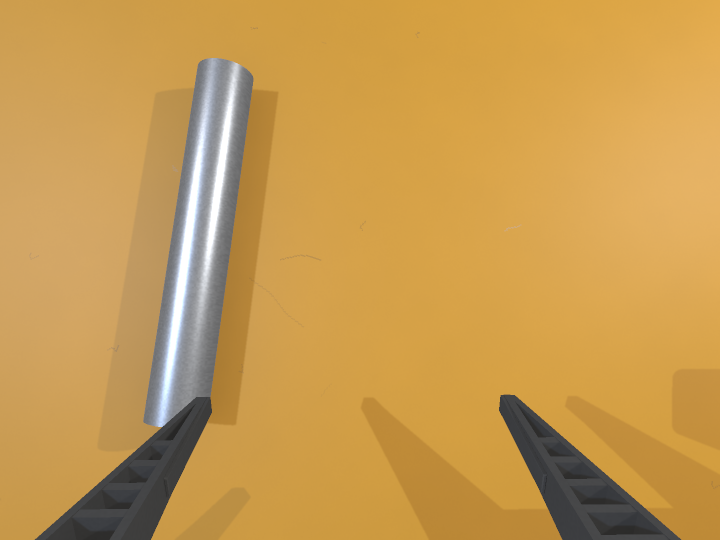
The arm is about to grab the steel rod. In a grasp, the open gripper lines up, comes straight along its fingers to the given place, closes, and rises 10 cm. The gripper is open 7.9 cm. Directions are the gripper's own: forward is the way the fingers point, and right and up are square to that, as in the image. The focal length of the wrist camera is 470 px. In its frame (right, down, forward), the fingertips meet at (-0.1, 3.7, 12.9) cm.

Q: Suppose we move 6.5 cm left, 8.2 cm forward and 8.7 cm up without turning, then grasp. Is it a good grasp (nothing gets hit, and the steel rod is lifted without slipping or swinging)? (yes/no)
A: no

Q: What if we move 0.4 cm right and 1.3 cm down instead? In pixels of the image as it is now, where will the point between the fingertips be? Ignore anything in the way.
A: (368, 443)

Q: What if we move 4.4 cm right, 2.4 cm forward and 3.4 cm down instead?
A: (482, 448)

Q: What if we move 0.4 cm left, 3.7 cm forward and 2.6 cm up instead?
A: (344, 273)

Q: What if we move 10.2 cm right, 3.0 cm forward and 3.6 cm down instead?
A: (637, 441)
